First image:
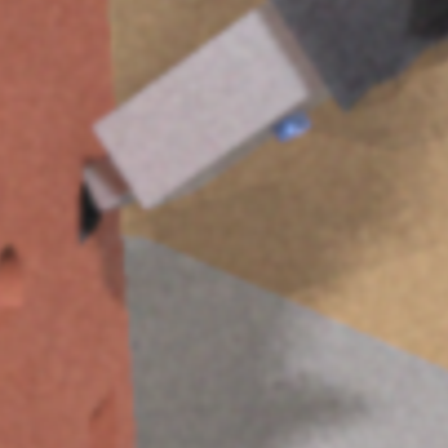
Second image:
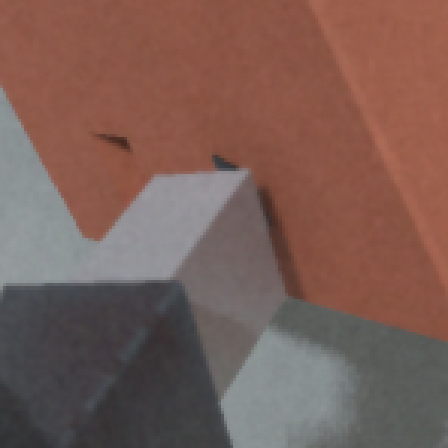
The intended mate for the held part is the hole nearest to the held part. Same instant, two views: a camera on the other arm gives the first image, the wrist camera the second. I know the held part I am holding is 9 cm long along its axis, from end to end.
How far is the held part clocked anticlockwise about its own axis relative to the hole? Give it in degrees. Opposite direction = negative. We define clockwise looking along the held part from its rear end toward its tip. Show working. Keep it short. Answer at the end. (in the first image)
Across its tip, its midline runs from [91, 168] to [117, 209]
Matched to the hole, that would run from [89, 169] to [118, 208]
So it's rolled about 11° clockwise
Answer: -11

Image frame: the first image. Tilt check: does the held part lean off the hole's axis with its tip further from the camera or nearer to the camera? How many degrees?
further, 12°

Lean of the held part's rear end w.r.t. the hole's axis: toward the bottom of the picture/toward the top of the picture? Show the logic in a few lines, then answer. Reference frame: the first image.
Tip at [104, 188]
30 mm back along its center line: [312, 40]
If it were straight, that would be at [367, 192]
The difference has a component of 149.7 px toward the top of the picture
At about 9.19 px/mm, that's 149.7 / 9.19 = 16.3 mm
Its rear end leans asin(16.3 / 30) = 33° that way, so its tip points toward the bottom of the picture
Answer: up

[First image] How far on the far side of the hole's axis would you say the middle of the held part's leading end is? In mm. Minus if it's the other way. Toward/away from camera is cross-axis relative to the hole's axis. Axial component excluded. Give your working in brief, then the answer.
The first image: tip at [104, 188], hole at [88, 207]
The second image: tip at [241, 208], hole at [243, 195]
Let g be the gap along the axis, d the offset away from the first image's camera, and s the offset downward in the first image
s ≈ -2.1 mm
In the first image it looks 1.7 mm out along the axis: 0.96 g + 0.28 d = 1.7
In the second image it looks 0.9 mm across the axis (down is positive): 0.79 d - 0.61 s = 0.9
Solving: g = 1.9 mm, d = -0.5 mm
Answer: -0.5

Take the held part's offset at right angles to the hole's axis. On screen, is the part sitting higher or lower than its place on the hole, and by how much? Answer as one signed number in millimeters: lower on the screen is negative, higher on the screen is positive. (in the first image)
+2.1 mm

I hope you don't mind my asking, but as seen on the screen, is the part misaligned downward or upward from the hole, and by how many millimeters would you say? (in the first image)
Upward, 2.1 mm
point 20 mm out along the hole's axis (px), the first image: [261, 210]
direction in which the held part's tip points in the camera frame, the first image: [-0.76, 0.51, 0.41]
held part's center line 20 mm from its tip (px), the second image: [167, 309]
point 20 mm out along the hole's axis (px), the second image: [95, 298]
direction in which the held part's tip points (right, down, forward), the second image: [0.48, -0.49, 0.73]
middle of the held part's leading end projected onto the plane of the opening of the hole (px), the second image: [254, 198]
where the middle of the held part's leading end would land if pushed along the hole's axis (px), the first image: [88, 188]
